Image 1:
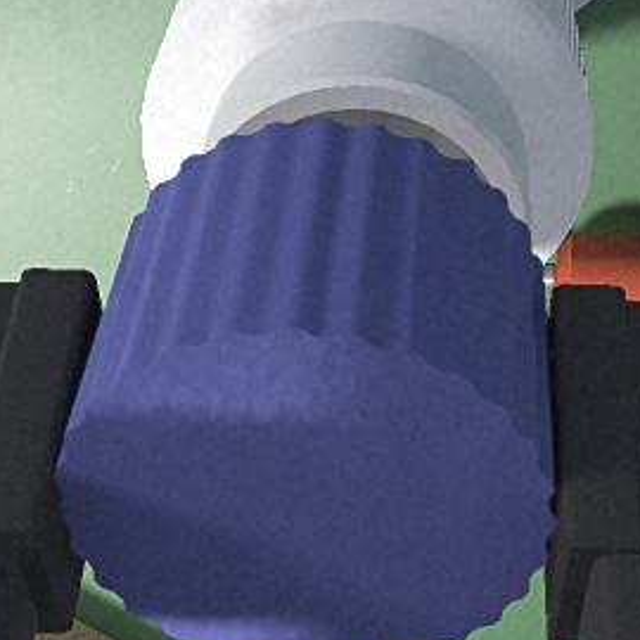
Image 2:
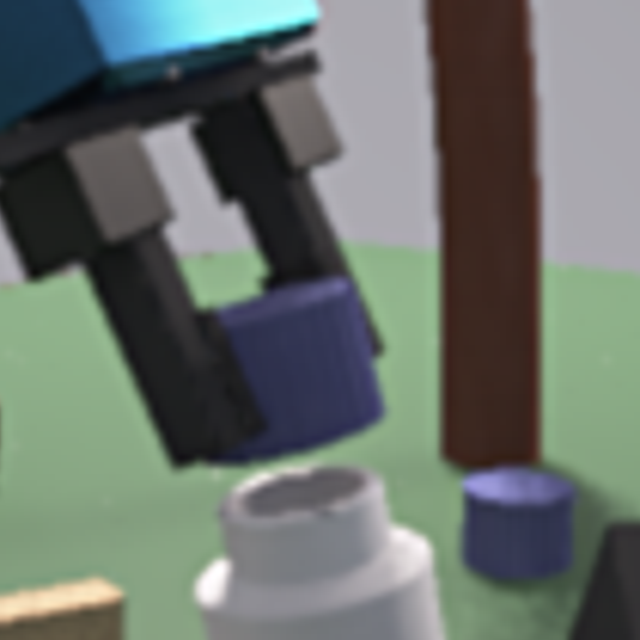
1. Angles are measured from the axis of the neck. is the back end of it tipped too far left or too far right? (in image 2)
left
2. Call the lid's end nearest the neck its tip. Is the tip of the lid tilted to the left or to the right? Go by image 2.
The tip is tilted to the right.
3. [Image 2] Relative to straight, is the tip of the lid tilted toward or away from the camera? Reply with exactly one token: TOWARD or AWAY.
TOWARD
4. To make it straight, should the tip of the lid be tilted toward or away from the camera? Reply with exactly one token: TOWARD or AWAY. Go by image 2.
AWAY
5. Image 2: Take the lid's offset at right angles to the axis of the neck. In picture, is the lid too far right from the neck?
Yes
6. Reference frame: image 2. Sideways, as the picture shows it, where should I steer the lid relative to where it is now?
Further left
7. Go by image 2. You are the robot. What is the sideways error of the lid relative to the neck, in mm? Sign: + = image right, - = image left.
+1.2 mm
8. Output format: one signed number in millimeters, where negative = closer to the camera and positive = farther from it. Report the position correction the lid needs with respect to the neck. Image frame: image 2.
-1.6
